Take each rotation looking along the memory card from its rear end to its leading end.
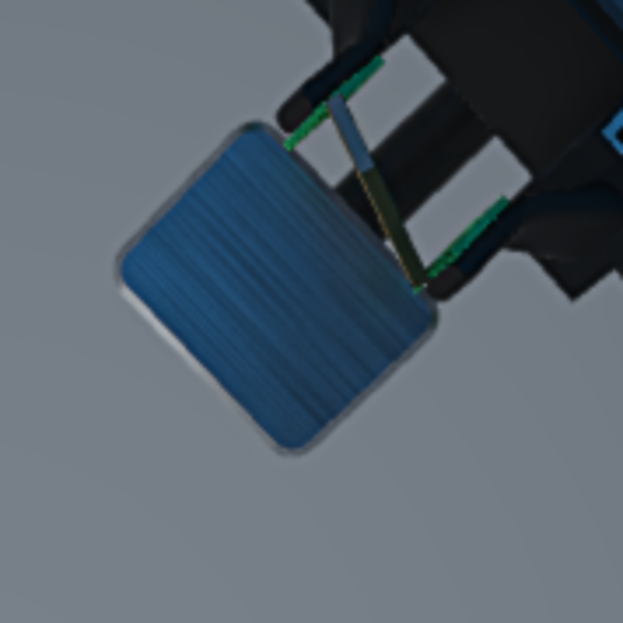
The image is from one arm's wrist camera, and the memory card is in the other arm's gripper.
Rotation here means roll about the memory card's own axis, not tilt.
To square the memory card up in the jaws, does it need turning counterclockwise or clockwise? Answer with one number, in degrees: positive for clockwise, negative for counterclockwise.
15
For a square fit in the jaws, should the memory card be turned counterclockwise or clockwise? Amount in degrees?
clockwise, 15°
